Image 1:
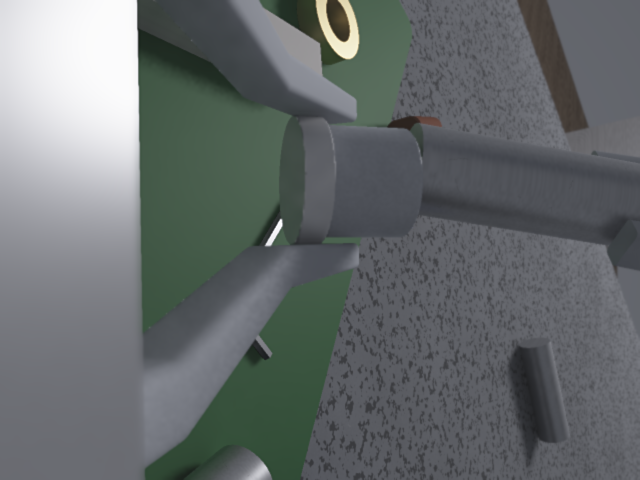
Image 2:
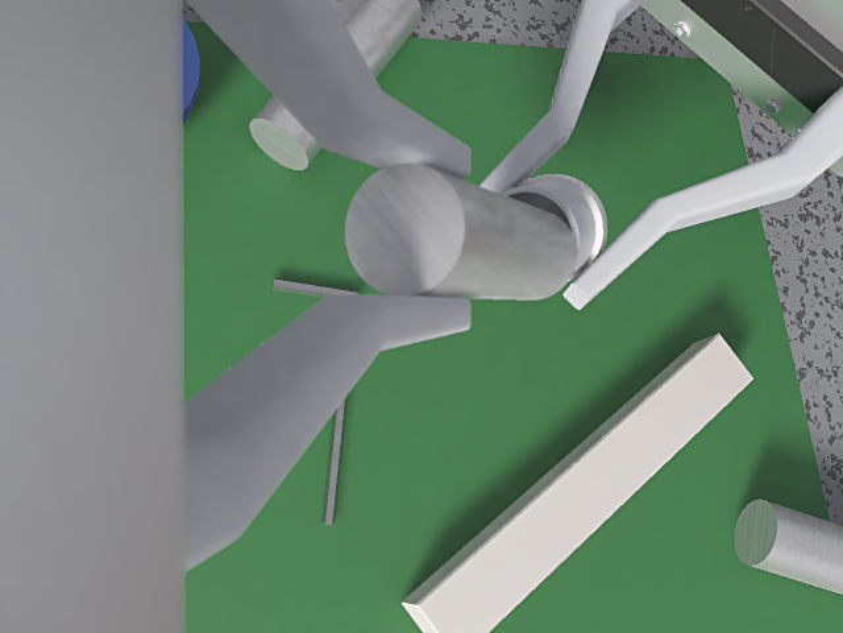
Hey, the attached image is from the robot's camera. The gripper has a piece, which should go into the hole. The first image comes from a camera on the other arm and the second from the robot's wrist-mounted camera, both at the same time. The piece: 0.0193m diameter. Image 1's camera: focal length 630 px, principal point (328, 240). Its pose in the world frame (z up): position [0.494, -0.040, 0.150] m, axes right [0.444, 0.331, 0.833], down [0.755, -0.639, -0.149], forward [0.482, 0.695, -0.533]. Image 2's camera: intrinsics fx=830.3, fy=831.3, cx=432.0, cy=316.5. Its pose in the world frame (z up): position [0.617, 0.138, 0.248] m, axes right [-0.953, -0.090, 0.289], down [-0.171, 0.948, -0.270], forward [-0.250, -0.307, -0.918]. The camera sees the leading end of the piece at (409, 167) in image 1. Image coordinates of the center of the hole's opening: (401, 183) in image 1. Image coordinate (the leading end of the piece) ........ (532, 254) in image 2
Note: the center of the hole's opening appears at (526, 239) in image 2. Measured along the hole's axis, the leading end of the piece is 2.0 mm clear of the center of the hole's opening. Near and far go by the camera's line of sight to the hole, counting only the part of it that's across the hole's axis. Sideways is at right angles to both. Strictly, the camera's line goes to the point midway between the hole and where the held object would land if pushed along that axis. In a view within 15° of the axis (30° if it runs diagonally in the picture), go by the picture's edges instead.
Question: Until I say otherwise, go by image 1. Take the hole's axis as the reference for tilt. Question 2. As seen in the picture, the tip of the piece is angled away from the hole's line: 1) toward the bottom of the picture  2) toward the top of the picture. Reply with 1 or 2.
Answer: 2
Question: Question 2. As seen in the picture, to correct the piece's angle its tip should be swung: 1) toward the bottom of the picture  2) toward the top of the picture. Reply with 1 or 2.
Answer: 1
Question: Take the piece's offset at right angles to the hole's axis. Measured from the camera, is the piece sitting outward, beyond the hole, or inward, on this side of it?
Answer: Outward
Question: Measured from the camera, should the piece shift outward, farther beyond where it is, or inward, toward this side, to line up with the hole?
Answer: Inward
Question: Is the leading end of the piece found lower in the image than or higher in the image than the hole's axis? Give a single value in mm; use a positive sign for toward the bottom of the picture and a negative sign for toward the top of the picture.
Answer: -3.3
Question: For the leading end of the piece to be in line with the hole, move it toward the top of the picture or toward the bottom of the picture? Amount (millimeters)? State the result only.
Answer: Down, 3.3 mm
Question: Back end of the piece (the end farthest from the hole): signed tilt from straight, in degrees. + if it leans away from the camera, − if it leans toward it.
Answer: -8°
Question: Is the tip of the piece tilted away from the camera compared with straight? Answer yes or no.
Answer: yes
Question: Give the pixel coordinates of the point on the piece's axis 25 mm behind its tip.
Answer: (518, 186)
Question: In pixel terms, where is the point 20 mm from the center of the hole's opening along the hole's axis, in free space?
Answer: (486, 185)
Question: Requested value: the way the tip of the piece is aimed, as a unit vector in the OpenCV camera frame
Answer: [-0.98, -0.15, -0.14]
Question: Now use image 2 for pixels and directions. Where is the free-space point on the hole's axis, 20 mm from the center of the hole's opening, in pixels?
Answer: (497, 251)
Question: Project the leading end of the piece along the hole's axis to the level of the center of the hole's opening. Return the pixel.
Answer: (535, 253)
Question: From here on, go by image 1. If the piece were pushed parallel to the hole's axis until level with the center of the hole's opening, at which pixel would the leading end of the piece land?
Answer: (400, 167)
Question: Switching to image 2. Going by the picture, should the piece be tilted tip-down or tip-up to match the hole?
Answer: tip-up
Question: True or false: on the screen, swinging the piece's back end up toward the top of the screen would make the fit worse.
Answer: True
